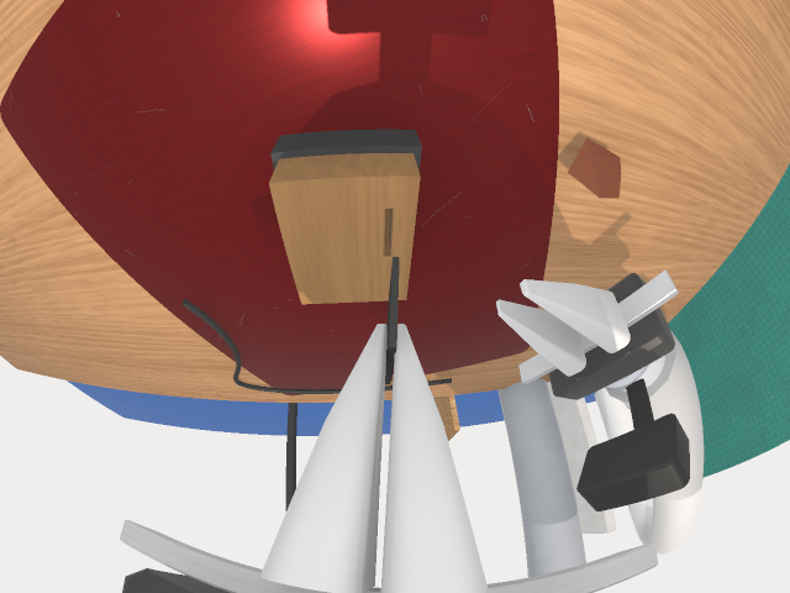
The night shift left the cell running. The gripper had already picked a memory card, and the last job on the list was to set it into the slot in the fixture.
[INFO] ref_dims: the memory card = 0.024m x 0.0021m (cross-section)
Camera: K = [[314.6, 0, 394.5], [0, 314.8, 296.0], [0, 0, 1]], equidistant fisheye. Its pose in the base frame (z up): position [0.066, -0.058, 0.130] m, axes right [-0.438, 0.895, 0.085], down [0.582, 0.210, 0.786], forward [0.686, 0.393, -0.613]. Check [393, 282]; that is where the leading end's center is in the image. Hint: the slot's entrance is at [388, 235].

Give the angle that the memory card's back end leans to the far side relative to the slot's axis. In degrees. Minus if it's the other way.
-1.2

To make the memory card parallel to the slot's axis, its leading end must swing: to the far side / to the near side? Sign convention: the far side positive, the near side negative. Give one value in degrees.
-1.2

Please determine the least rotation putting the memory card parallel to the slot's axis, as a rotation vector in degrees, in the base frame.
[-6, -2, 0]

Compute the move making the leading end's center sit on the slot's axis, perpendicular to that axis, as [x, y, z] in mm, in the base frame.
[0.2, 0.1, 0.0]

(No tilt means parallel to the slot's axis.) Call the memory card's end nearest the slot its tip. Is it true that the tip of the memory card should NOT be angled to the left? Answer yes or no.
no

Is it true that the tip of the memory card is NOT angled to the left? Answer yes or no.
yes

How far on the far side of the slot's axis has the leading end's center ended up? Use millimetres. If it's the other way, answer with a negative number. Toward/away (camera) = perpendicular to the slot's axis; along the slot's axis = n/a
0

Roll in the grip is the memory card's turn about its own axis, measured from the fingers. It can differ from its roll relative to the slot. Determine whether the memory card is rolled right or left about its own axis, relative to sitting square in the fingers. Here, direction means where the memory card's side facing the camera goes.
right

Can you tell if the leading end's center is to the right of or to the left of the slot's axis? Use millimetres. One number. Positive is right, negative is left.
0
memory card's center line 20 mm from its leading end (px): [391, 332]
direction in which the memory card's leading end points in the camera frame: [0.03, -0.78, 0.62]
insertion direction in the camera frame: [-0.08, -0.79, 0.61]
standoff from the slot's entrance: 25 mm
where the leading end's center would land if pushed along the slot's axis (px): [388, 234]
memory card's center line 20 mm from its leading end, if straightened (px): [398, 332]
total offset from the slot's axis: 0 mm
